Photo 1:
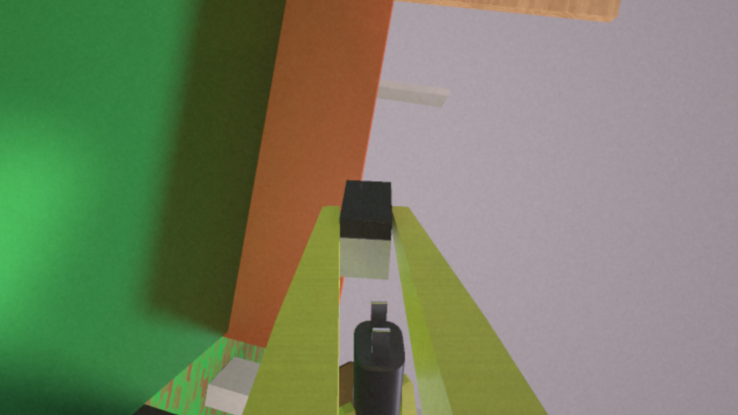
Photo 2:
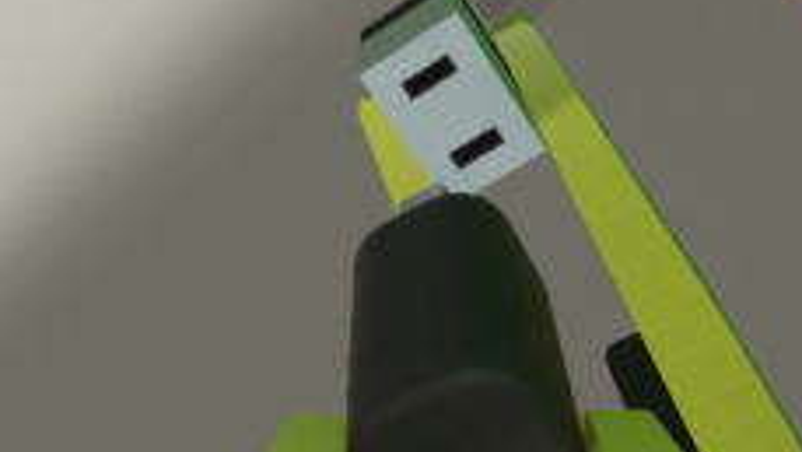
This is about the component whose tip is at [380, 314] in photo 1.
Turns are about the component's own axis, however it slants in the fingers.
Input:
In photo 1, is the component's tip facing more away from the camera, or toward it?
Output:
toward
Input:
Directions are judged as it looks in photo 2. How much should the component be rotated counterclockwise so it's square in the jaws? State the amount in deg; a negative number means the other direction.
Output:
-29
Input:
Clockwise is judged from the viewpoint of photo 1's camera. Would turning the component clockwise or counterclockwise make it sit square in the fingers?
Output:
counterclockwise
